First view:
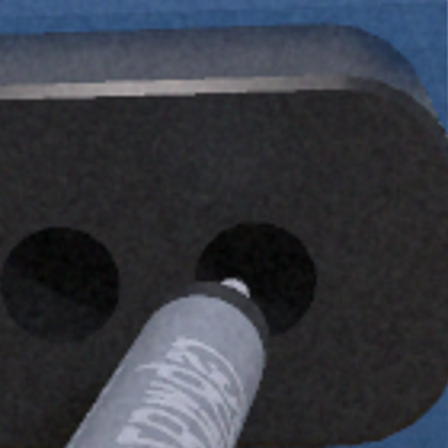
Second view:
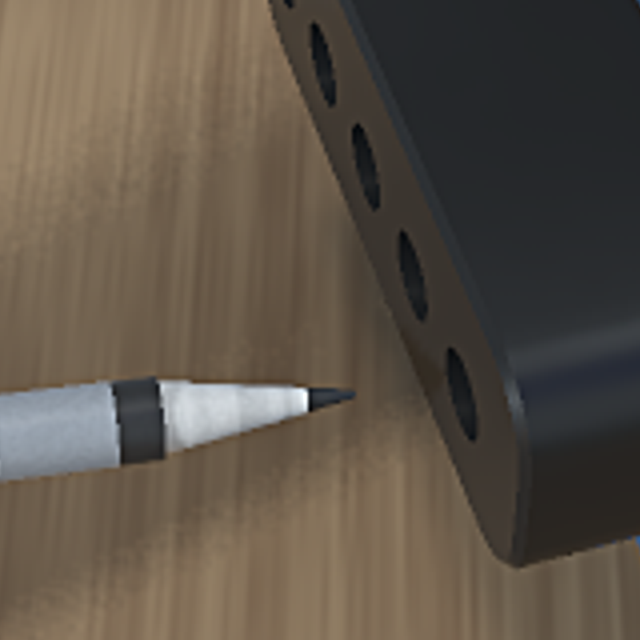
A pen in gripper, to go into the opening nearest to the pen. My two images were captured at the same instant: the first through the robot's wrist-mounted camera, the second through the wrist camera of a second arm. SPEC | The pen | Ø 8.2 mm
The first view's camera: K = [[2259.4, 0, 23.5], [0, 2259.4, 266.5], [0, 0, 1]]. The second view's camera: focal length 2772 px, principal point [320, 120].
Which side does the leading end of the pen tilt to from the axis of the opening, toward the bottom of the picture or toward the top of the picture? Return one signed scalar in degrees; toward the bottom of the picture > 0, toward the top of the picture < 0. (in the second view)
7
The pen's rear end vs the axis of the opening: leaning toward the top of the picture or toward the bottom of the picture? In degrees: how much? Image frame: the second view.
7° up
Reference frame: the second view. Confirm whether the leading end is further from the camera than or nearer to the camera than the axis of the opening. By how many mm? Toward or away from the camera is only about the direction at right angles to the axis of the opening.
1.5 mm nearer
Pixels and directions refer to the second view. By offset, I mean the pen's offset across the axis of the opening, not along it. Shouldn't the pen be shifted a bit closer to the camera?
No
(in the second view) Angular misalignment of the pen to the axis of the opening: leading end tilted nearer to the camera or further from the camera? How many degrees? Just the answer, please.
1° nearer
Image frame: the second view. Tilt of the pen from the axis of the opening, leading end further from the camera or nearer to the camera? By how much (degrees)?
1° nearer
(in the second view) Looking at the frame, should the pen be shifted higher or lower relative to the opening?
Lower
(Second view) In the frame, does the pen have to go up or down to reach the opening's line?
It has to go down in the frame.
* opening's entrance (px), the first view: [255, 280]
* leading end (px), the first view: [238, 282]
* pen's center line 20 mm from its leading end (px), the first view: [206, 345]
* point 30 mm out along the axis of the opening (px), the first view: [259, 393]
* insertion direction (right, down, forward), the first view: [0.09, -0.25, 0.97]
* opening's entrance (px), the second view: [461, 394]
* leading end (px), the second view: [354, 394]
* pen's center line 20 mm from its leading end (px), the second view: [151, 419]
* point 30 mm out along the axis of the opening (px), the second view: [168, 467]
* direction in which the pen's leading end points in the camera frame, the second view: [0.98, -0.11, 0.17]
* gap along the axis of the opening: 10.8 mm
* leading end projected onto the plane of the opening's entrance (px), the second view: [458, 368]
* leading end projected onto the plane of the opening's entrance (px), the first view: [238, 248]
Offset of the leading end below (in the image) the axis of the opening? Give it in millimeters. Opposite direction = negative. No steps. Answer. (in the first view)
-2.6
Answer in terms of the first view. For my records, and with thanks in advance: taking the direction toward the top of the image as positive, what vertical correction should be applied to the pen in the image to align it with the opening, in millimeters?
-2.6 mm
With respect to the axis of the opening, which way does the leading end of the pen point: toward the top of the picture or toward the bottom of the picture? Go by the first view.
down
